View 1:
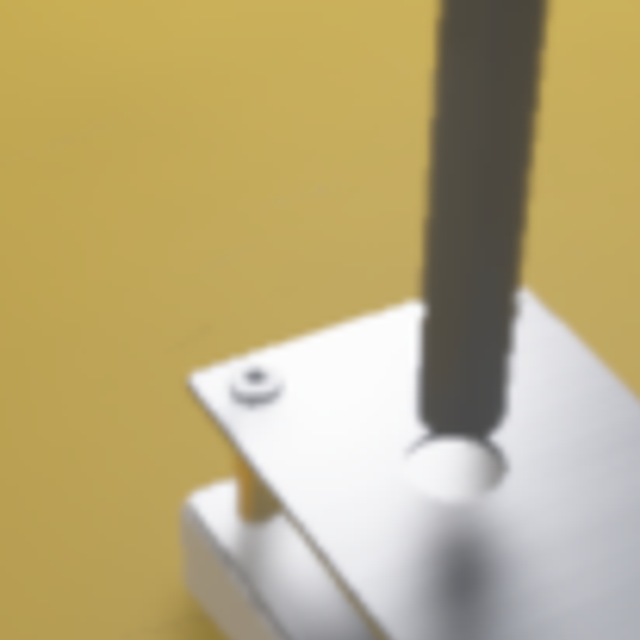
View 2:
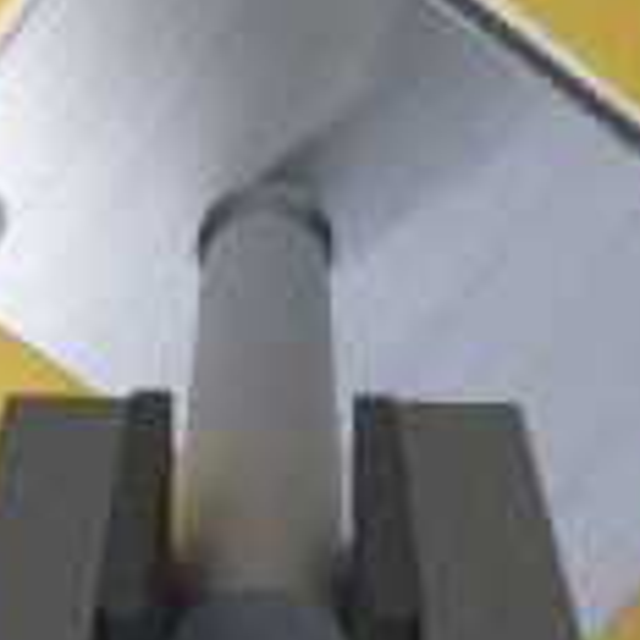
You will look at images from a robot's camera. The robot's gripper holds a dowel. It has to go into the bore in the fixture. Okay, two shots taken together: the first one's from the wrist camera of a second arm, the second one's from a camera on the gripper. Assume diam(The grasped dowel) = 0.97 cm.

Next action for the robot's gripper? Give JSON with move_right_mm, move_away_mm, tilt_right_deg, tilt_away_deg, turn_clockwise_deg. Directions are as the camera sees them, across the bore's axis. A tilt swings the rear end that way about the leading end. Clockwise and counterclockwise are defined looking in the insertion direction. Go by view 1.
{"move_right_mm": 0.0, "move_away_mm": 0.0, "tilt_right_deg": 0, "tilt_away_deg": 0, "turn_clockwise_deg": 0}

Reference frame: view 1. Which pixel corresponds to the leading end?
x=460, y=410

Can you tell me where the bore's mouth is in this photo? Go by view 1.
x=455, y=463

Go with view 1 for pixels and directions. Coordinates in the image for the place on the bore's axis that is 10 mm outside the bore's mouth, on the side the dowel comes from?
x=461, y=389

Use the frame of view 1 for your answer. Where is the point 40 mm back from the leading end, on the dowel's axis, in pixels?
x=488, y=66

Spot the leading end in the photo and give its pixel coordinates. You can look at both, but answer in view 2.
x=265, y=275

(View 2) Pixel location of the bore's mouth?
x=265, y=249

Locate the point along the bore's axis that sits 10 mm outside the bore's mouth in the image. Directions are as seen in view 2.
x=264, y=285

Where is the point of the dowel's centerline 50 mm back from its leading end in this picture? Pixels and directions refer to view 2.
x=261, y=513

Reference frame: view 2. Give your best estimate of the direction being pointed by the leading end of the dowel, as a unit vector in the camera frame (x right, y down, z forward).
[0.00, -0.38, 0.92]

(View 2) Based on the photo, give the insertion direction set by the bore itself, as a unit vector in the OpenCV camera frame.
[0.00, -0.38, 0.92]

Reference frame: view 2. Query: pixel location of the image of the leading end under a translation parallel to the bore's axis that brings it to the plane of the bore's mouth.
x=265, y=249

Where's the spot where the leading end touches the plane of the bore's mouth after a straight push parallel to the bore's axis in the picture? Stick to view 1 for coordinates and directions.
x=455, y=463
